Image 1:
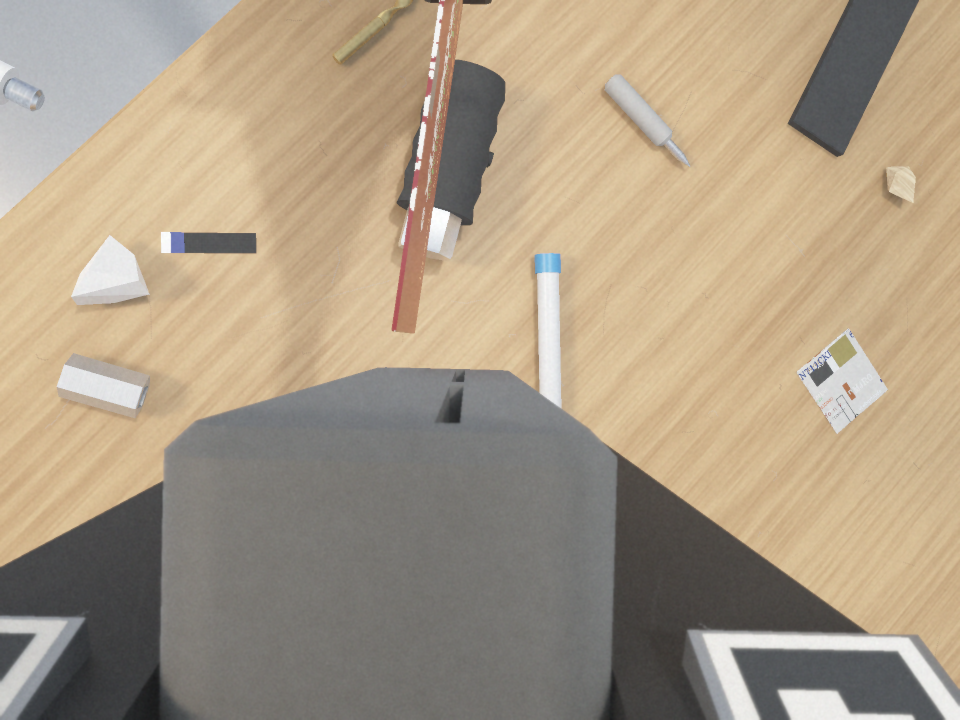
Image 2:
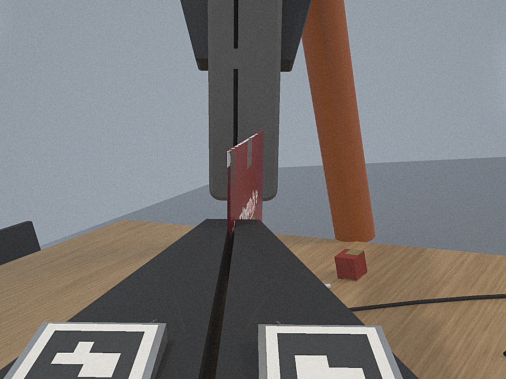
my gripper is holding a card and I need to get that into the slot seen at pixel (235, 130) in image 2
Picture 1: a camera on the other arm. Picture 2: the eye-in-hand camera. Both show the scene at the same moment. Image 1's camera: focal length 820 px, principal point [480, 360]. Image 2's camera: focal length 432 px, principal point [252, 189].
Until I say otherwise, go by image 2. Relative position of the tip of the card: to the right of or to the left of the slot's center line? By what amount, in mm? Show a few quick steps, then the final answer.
Leading end at [261, 189], slot at [235, 130]
Gap along the axis ≈ 7.9 mm
Pushed straight in, it lands at [261, 186]
Its miss has a component of 25.8 px right
Scale that way ≈ 2.13 px/mm
Offset = 25.8 / 2.13 = 12.1 mm
Answer: right, 12.1 mm

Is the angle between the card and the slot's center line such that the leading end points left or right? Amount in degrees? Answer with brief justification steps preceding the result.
Leading end at [261, 189]
50 mm back along its center line: [246, 217]
If it were straight, that would be at [264, 218]
The difference has a component of 17.6 px left
At about 2.89 px/mm, that's 17.6 / 2.89 = 6.1 mm
Its rear end leans asin(6.1 / 50) = 7° that way, so its leading end points right
Answer: right, 7°

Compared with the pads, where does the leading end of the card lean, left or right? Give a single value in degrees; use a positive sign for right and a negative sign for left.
+7

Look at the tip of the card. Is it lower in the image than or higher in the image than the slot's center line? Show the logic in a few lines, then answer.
Leading end at [261, 189], slot at [235, 130]
Gap along the axis ≈ 7.9 mm
Pushed straight in, it lands at [261, 186]
Its miss has a component of 56.0 px toward the bottom of the picture
Scale that way ≈ 2.11 px/mm
Offset = 56.0 / 2.11 = 26.5 mm
Answer: lower
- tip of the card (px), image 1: [404, 332]
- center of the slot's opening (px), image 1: [459, 374]
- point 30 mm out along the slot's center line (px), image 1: [463, 214]
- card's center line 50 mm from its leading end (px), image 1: [438, 105]
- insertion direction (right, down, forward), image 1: [-0.03, 1.00, 0.02]
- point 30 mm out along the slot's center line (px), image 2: [232, 135]
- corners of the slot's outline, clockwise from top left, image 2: [233, 69], [237, 69], [237, 187], [233, 187]
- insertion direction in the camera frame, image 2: [0.00, -0.20, 0.98]
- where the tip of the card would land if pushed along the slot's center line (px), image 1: [403, 368]

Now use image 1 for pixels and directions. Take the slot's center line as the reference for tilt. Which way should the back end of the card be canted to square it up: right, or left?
It should be canted left.

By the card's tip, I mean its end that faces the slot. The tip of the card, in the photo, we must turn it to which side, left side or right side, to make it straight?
right
